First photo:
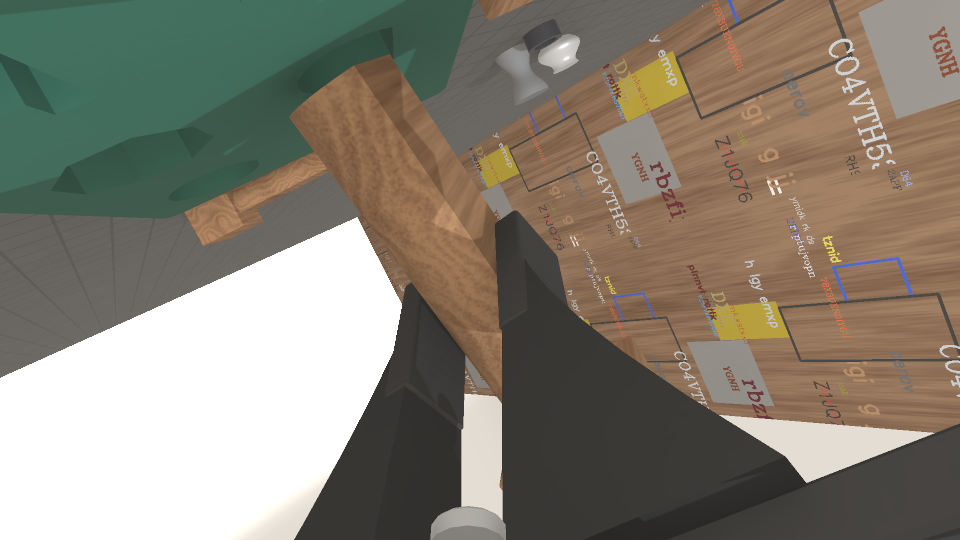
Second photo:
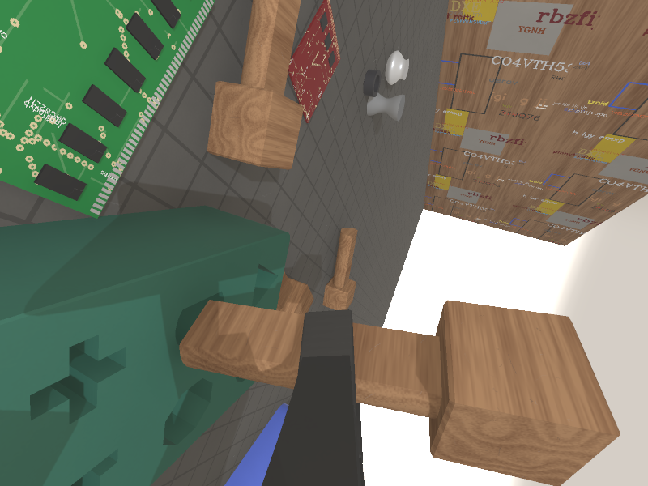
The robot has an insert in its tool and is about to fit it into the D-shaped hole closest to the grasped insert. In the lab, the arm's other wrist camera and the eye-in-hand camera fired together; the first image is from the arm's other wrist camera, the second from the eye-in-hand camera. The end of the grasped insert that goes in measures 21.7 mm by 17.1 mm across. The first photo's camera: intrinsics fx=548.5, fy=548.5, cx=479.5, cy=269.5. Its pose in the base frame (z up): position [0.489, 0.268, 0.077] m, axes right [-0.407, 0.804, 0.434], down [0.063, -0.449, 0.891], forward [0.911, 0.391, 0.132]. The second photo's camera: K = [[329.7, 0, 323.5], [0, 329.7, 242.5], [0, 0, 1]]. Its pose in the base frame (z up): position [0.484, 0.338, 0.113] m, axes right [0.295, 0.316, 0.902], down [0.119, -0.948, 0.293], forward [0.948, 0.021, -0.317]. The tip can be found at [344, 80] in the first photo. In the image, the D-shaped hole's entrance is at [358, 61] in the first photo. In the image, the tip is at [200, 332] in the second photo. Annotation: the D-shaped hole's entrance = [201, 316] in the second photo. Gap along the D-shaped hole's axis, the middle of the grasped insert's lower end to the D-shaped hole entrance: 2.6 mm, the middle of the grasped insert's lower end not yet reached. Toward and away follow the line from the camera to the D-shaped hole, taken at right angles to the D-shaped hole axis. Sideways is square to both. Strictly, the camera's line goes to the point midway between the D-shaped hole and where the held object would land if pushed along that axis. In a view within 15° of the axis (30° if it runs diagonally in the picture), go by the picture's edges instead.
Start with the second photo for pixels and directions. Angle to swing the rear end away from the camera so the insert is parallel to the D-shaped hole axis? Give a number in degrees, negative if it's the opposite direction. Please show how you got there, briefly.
If it were straight, the insert would be seen about 59° from end-on
It's seen about 61° from end-on
Its rear end leans 61 - 59 = 2° away from the camera, so its tip points towards the camera
=> -2

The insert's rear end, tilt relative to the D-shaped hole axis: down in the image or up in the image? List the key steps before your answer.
Tip at [200, 332]
50 mm back along its center line: [351, 360]
If it were straight, that would be at [340, 400]
The difference has a component of 41.1 px up in the image
At about 3.68 px/mm, that's 41.1 / 3.68 = 11.2 mm
Its rear end leans asin(11.2 / 50) = 13° that way, so its tip points down in the image
=> Up

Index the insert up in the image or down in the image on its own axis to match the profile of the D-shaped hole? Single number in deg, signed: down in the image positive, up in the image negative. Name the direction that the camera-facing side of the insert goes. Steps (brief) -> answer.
Across its tip, its midline runs from [182, 361] to [216, 307]
Matched to the D-shaped hole, that would run from [179, 349] to [218, 318]
So it's rolled about 25° down in the image
=> -25
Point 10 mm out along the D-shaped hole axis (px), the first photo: [385, 116]
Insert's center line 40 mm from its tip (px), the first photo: [477, 271]
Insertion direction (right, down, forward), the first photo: [-0.43, -0.89, -0.13]
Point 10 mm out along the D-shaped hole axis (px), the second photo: [225, 328]
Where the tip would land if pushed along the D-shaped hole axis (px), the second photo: [194, 329]
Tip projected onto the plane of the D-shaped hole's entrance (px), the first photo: [337, 66]

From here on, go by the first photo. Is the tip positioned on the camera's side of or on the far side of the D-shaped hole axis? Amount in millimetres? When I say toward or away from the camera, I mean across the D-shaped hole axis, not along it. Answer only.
Camera's side, 2.8 mm

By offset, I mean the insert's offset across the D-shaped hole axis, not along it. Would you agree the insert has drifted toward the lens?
Yes
